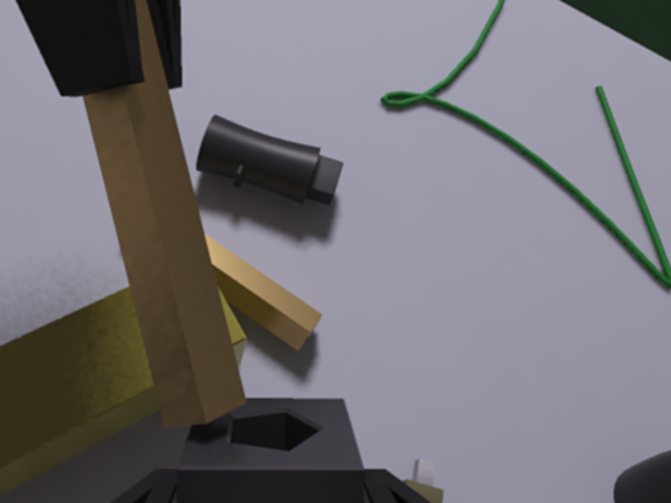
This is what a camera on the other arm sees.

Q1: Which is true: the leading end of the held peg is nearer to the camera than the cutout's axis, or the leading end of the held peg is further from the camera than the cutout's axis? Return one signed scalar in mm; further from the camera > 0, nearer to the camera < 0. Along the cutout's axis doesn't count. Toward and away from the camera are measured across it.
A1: 1
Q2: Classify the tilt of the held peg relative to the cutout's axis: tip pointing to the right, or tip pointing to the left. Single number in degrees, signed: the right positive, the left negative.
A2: 14
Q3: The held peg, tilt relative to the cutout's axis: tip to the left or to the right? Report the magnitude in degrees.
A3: 14 degrees right
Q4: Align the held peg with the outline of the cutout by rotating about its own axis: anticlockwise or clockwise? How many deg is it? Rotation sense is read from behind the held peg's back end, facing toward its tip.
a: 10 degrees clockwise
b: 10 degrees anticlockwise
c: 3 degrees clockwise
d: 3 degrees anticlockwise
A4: b
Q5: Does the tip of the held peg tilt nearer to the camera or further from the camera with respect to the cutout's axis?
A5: nearer
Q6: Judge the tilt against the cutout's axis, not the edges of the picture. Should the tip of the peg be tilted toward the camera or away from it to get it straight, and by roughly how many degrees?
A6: Away from the camera, 7°
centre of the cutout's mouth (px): [271, 427]
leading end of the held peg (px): [205, 410]
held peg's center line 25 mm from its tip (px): [170, 269]
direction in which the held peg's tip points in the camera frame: [0.25, 0.97, -0.02]
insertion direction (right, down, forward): [-0.01, 1.00, 0.08]
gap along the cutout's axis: 3 mm
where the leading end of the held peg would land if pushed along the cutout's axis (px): [205, 427]
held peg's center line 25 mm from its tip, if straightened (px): [205, 266]
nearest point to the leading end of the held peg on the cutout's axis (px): [271, 411]
